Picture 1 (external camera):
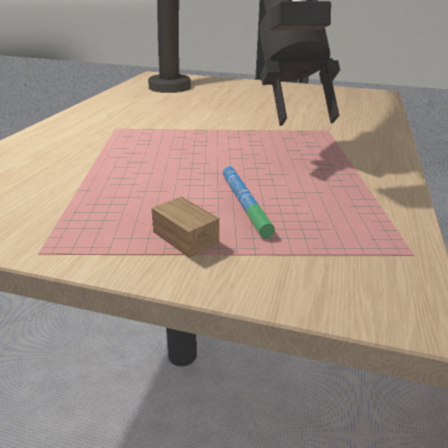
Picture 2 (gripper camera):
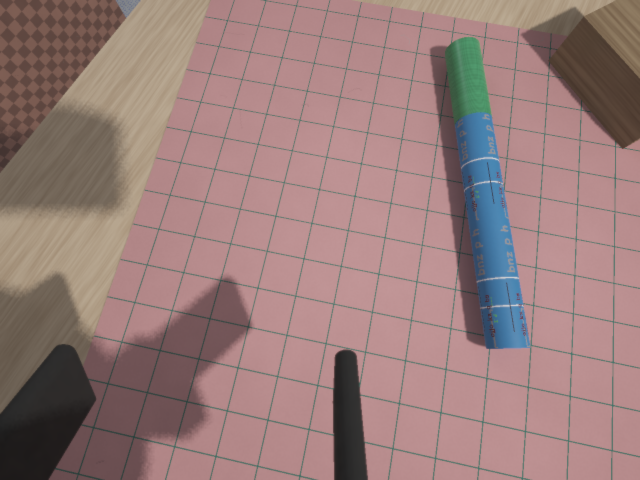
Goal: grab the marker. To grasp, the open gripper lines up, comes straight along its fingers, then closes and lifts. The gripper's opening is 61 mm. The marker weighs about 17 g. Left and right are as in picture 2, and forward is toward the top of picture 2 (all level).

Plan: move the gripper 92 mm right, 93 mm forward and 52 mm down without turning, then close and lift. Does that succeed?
Yes.

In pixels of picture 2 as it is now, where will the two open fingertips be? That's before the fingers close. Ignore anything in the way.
(397, 142) and (536, 144)

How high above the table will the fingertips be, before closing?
12 mm
